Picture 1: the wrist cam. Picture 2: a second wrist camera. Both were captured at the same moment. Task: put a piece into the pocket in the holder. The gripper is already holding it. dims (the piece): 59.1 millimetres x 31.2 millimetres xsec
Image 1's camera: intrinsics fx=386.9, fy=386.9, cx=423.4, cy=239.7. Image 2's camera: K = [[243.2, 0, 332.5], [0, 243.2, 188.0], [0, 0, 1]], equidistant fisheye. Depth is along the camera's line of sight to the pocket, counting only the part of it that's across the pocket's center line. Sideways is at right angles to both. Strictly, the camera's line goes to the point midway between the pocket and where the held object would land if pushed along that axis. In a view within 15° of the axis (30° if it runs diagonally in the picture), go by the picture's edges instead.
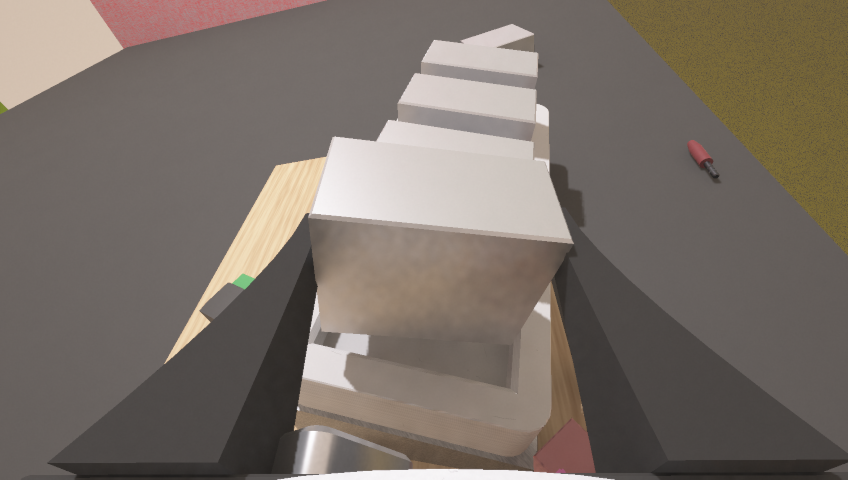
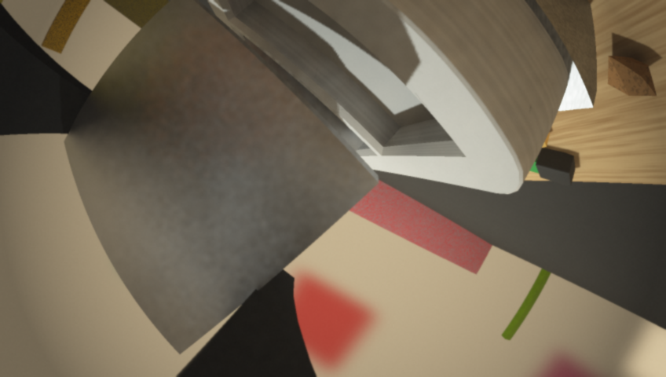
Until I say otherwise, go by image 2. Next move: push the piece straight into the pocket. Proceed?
No. Swing the piece's rear end 4.8° to the right, pivoting on its leading end. Roll it 12.2° clockwise, as seen from its rear end. Then slide it straight in.
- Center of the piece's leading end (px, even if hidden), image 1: (419, 297)
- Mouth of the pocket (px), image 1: (421, 313)
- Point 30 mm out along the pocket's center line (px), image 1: (425, 258)
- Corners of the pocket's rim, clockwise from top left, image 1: (351, 256), (518, 289), (511, 386), (312, 340)
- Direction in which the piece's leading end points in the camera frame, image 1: [-0.13, 0.68, 0.73]
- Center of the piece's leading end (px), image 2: (273, 84)
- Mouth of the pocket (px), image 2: (301, 52)
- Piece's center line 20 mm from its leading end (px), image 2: (207, 147)
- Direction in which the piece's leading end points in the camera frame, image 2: [0.74, -0.68, 0.01]
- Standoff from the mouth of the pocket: 10.2 mm
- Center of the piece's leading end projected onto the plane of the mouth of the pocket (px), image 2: (305, 54)
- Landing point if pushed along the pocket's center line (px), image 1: (418, 314)
